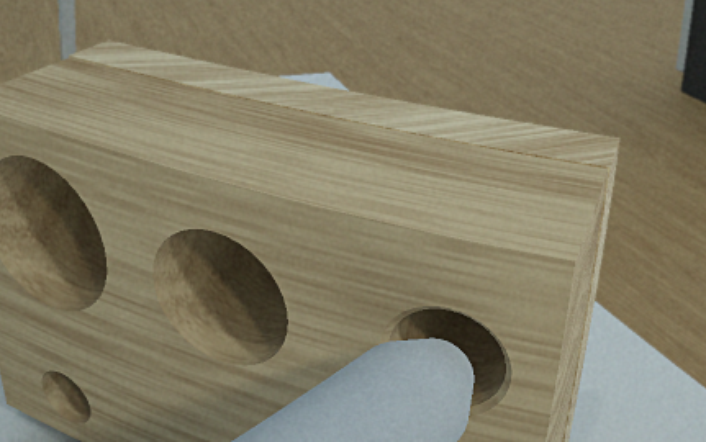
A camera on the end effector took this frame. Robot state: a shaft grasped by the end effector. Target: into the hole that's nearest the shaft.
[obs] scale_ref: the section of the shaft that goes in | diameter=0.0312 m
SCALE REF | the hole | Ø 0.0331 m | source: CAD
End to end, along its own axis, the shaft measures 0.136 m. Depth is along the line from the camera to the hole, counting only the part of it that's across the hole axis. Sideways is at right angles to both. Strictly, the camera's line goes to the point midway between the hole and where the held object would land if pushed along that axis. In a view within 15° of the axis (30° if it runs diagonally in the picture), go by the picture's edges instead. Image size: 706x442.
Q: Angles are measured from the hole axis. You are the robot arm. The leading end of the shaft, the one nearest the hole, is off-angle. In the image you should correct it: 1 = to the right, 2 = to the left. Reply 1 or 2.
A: 2
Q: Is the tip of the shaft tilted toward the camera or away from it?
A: away
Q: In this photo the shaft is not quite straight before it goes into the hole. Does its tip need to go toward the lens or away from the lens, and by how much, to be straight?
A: Toward the lens, 11°
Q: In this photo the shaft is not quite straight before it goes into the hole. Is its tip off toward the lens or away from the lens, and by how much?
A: Away from the lens, 11°
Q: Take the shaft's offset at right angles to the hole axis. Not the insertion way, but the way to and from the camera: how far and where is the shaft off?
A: 1.2 mm too close to the camera
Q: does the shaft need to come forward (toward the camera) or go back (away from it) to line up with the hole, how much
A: back, 1.2 mm
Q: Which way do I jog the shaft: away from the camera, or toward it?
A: away
